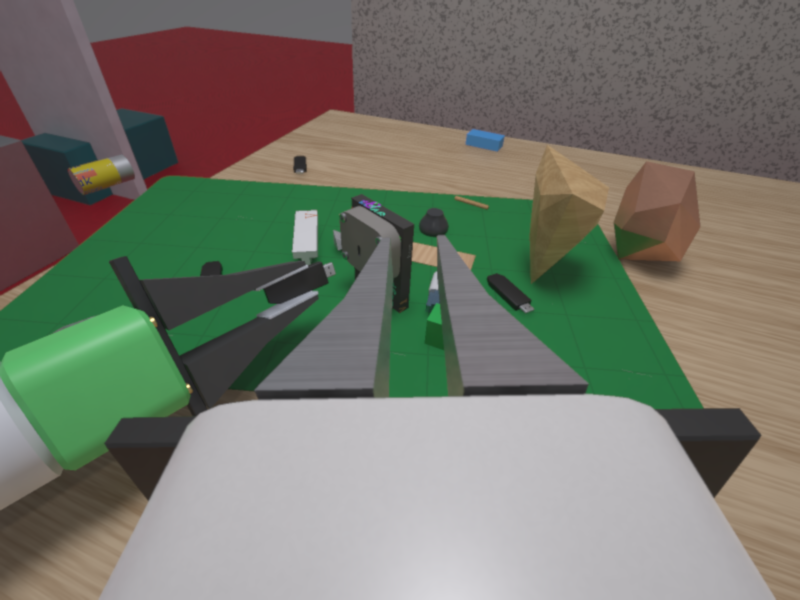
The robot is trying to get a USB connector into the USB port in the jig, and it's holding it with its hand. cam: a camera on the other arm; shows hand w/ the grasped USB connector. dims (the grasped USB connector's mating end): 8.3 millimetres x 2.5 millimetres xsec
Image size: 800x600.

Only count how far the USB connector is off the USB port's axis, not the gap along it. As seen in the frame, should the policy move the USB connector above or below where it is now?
Above

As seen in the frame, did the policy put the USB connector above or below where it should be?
Below

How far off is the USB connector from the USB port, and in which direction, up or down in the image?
3.4 mm down

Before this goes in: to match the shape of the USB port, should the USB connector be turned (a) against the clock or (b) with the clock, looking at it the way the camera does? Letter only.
b

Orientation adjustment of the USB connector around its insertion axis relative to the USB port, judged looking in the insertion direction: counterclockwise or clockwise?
clockwise

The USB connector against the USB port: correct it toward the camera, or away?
away

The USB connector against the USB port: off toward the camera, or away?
toward the camera

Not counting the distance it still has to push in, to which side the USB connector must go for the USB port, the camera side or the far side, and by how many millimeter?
To the far side, 4.0 mm.

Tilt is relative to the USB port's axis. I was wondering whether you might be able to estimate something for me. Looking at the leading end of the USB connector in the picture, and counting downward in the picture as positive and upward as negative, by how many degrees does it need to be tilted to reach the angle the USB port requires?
-3°
